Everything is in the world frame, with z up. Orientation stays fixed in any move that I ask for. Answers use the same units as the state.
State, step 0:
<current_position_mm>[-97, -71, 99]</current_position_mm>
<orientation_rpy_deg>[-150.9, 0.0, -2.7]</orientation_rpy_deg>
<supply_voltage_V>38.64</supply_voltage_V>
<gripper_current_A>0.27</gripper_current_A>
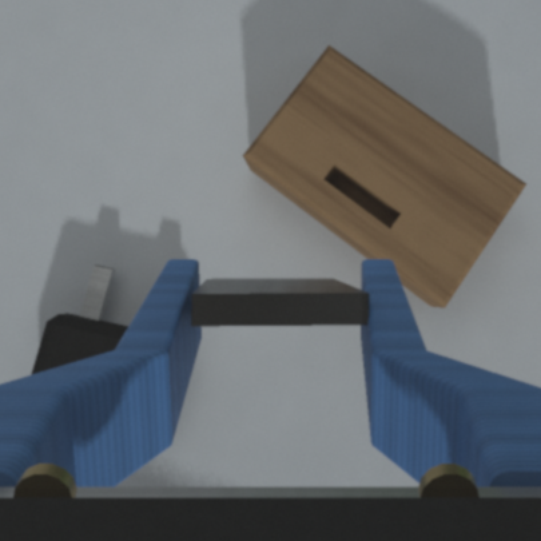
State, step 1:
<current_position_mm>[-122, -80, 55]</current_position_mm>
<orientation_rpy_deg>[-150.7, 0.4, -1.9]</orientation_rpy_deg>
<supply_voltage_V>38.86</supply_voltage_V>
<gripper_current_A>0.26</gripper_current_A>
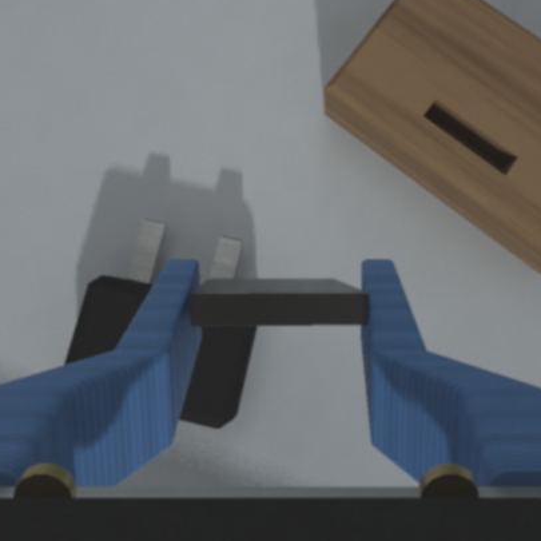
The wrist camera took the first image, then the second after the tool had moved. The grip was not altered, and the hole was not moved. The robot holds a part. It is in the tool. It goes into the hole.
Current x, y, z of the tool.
[-122, -80, 55]
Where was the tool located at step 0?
[-97, -71, 99]
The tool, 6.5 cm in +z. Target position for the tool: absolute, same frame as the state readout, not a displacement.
[-122, -80, 120]
